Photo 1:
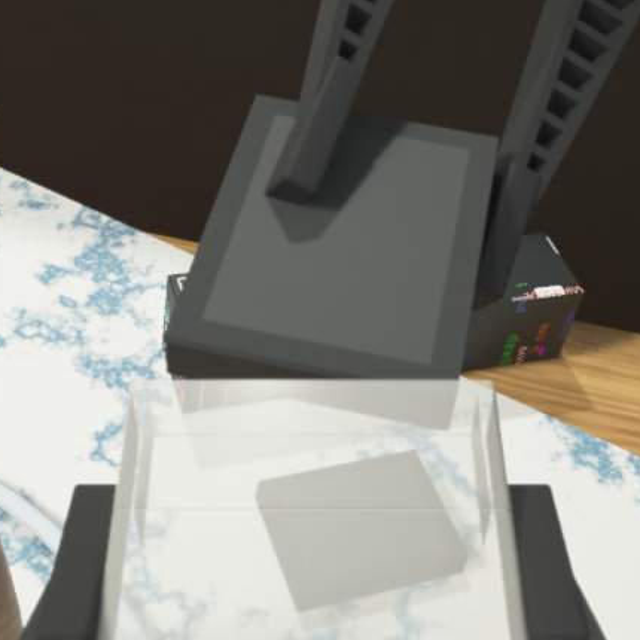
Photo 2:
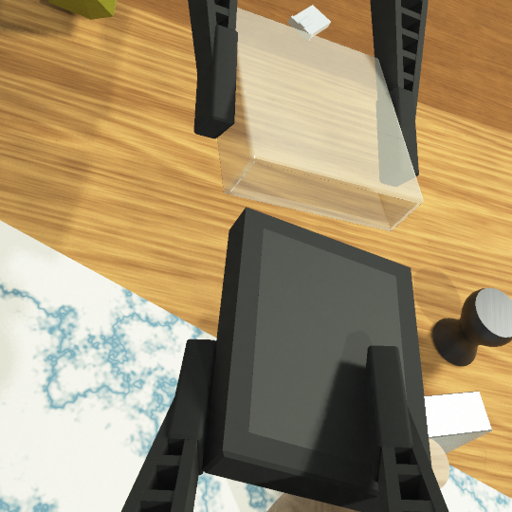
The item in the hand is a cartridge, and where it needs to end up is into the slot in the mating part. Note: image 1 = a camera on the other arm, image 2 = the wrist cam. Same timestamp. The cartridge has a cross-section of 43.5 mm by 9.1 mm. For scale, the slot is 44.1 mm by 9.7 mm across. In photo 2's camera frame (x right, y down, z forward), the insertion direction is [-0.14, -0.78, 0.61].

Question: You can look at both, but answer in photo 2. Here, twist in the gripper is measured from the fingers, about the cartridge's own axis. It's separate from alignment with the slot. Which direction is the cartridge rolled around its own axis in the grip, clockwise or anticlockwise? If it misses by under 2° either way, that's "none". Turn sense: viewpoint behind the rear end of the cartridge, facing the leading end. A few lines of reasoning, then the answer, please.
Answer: Across its leading end, its midline runs from [240, 217] to [397, 274]
Square in the fingers, that would run from [232, 244] to [411, 250]
So it's rolled about 27° clockwise
Answer: Clockwise
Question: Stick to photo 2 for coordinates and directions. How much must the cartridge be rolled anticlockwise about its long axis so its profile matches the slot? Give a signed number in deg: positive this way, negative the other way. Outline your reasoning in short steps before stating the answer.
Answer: Across its leading end, its midline runs from [240, 217] to [397, 274]
Matched to the slot, that would run from [242, 214] to [395, 276]
So it's rolled about 3° anticlockwise
Answer: -3
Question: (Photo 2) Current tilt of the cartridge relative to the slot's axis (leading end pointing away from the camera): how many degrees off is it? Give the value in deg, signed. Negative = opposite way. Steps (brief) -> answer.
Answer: If it were straight, the cartridge would be seen about 58° from end-on
It's seen about 50° from end-on
Its rear end leans 58 - 50 = 8° nearer to the camera, so its leading end points further from the camera
Answer: 8
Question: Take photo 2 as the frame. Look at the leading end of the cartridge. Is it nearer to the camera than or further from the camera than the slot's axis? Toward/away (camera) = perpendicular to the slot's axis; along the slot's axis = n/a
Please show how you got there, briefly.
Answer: Photo 2: leading end at [321, 247], slot at [327, 197]
Photo 1: leading end at [305, 387], slot at [312, 409]
Let g be the gap along the axis, d the offset away from photo 2's camera, and s the offset to the right in photo 2
s ≈ -3.8 mm
In photo 2 it looks 11.0 mm out along the axis: 0.82 g + 0.58 d + 0.01 s = 11.0
In photo 1 it looks 3.3 mm out along the axis: 0.81 g - 0.45 d + 0.37 s = 3.3
Solving: g = 9.2 mm, d = 6.1 mm
Answer: Further
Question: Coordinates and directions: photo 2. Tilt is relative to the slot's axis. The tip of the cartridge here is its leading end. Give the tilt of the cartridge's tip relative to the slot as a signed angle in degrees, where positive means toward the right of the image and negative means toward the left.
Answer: +9°
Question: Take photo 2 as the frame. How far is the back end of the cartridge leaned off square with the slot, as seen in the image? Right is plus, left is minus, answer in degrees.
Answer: -9°
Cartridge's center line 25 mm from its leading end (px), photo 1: [339, 263]
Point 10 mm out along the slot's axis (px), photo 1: [312, 352]
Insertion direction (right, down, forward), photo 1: [0.00, 0.71, -0.70]
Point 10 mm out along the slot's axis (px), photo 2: [335, 232]
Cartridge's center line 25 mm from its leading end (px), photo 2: [321, 338]
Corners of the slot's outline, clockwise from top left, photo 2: [255, 164], [412, 204], [389, 226], [235, 190]
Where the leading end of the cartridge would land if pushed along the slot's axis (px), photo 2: [315, 215]
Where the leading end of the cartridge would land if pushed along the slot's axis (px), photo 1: [305, 439]
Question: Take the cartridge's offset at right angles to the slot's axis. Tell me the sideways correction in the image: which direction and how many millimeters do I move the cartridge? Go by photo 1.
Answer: Right, 1.0 mm
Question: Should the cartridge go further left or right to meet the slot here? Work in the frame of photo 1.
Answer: right
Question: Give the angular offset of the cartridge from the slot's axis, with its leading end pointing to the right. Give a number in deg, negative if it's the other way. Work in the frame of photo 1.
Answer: -12
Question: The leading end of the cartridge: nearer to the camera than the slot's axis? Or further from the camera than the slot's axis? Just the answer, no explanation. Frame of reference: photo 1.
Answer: Further
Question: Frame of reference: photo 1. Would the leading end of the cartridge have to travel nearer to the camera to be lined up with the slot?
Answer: Yes
